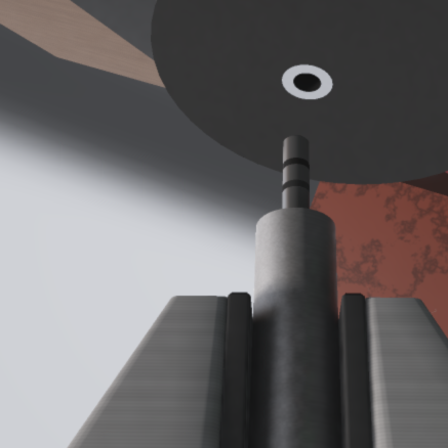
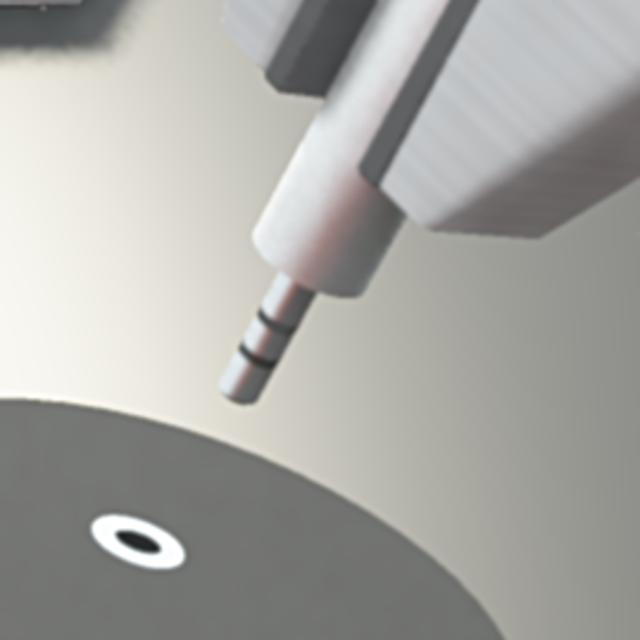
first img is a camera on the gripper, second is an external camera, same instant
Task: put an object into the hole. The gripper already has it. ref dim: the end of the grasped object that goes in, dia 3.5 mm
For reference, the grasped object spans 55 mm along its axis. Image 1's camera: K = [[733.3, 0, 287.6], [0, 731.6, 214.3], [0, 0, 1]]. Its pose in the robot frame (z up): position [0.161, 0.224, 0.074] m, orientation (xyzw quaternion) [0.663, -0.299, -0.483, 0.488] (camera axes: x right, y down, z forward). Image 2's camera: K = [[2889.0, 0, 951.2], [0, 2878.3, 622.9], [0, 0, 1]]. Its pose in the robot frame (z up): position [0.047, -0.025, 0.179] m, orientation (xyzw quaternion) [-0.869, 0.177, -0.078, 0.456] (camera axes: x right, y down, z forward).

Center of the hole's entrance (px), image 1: (307, 82)
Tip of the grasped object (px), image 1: (296, 140)
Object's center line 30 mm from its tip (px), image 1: (295, 348)
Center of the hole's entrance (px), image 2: (138, 542)
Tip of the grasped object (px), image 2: (235, 396)
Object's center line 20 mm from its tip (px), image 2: (342, 202)
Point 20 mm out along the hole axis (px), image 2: (222, 337)
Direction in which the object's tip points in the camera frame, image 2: [-0.53, 0.76, 0.38]
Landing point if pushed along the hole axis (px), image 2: (176, 539)
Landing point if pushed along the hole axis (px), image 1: (307, 62)
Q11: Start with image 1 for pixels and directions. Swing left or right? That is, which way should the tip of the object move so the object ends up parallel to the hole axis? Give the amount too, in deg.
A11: Right, 7 degrees
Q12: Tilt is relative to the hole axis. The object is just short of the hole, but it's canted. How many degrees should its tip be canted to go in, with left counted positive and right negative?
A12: -7°
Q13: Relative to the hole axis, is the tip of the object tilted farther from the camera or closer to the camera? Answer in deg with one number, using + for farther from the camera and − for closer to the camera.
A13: 1
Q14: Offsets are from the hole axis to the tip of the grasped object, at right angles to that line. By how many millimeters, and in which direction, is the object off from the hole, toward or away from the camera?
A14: 4.3 mm toward the camera
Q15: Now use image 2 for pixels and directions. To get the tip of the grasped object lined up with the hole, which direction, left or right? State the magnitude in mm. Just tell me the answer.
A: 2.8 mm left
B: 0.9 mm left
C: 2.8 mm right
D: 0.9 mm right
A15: A
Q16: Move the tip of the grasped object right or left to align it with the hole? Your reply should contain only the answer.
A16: Left
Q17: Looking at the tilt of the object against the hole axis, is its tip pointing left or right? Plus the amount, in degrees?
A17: Left, 5 degrees
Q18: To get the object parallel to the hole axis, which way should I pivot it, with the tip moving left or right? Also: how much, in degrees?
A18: Right, 5 degrees
